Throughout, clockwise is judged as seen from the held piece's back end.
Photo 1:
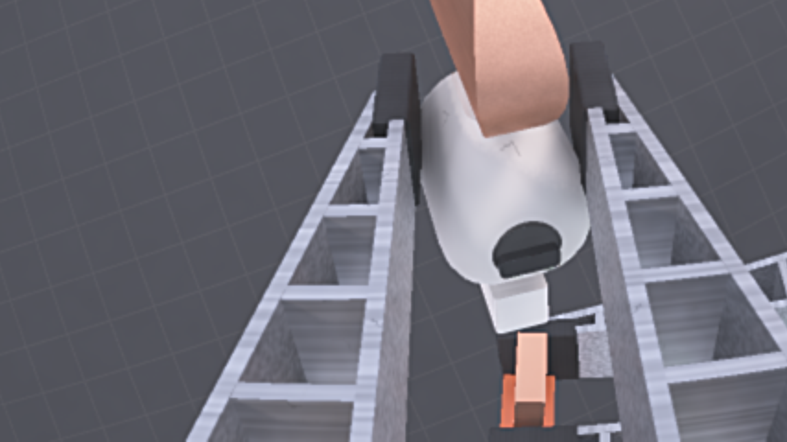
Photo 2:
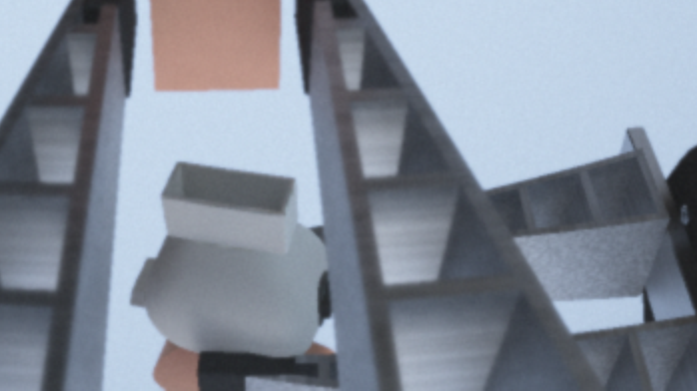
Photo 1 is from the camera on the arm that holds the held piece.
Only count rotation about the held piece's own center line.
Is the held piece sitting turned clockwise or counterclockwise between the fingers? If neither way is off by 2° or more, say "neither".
counterclockwise
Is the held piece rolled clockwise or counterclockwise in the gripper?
counterclockwise
